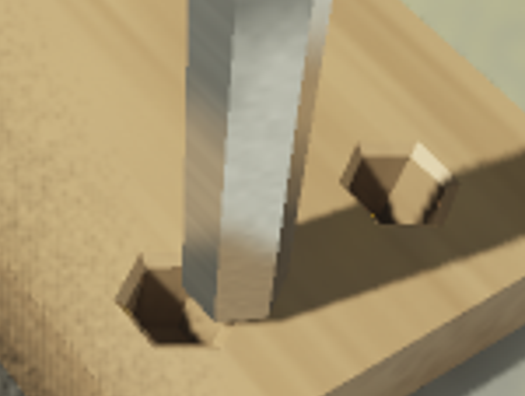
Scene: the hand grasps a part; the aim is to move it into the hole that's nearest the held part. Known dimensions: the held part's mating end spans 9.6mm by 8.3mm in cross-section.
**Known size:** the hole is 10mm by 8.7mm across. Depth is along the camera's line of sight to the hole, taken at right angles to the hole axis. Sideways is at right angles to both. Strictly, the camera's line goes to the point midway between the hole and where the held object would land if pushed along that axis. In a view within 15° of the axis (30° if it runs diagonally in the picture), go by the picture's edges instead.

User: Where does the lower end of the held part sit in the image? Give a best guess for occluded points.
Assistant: [234, 284]
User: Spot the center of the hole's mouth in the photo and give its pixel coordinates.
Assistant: [180, 299]
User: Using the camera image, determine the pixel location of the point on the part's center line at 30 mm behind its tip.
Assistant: [254, 63]
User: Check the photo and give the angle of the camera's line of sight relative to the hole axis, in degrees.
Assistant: 37°
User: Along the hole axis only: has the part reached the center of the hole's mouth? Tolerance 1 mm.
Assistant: Yes
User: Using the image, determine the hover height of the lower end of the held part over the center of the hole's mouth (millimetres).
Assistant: 0.9 mm
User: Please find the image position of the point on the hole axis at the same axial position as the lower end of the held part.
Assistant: [182, 293]
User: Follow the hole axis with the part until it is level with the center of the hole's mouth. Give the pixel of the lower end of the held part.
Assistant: [231, 290]
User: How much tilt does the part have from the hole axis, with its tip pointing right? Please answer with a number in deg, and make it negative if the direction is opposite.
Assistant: 9
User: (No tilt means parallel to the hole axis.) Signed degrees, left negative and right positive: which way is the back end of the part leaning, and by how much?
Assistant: -9°
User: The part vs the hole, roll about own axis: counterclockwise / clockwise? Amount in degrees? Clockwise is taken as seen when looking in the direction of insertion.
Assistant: 0°
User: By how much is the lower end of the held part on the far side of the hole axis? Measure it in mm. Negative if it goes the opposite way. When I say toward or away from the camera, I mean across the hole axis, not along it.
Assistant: 2.9
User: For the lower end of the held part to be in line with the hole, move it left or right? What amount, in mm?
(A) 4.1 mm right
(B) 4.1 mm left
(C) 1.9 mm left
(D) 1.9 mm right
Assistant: B
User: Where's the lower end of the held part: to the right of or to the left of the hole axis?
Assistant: Right
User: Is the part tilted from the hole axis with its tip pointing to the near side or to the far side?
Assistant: Far side
